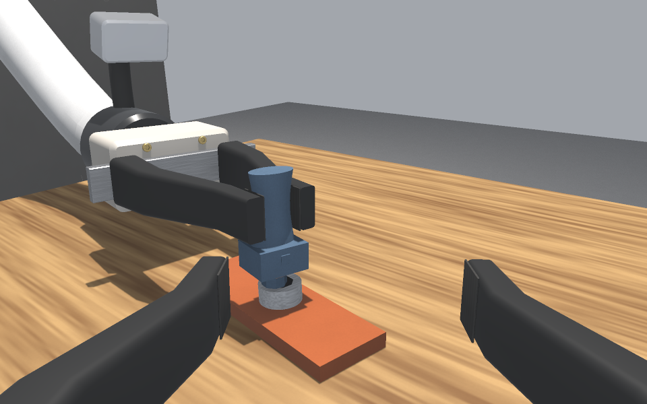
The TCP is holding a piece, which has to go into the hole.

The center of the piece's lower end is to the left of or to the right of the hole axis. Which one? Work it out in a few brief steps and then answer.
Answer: Tip at x=274, y=283, hole at x=279, y=281
Gap along the axis ≈ 2.2 mm
Pushed straight in, it lands at x=274, y=287
Its miss has a component of 5.6 px to the left
Scale that way ≈ 2.1 px/mm
Offset = 5.6 / 2.1 = 2.7 mm
Answer: Left

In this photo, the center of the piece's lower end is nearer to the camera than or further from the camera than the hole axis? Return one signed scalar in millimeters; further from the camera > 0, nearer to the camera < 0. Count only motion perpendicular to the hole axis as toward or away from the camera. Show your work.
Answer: Tip at x=274, y=283, hole at x=279, y=281
Gap along the axis ≈ 2.2 mm
Pushed straight in, it lands at x=274, y=287
Its miss has a component of 5.6 px nearer to the camera
Scale that way ≈ 0.97 px/mm
Offset = 5.6 / 0.97 = 5.8 mm
Answer: -5.8

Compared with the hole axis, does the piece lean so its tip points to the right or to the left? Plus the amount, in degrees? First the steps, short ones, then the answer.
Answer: Tip at x=274, y=283
50 mm back along its center line: x=271, y=181
If it were straight, that would be at x=267, y=182
The difference has a component of 3.5 px to the right
At about 2.27 px/mm, that's 3.5 / 2.27 = 1.5 mm
Its rear end leans asin(1.5 / 50) = 2° that way, so its tip points to the left
Answer: 2 deg left

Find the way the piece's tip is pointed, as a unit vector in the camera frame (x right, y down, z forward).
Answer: [0.00, 0.95, 0.30]

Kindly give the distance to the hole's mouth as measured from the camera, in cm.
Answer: 26.7 cm

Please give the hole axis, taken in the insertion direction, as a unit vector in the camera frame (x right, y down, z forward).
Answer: [0.03, 0.94, 0.33]
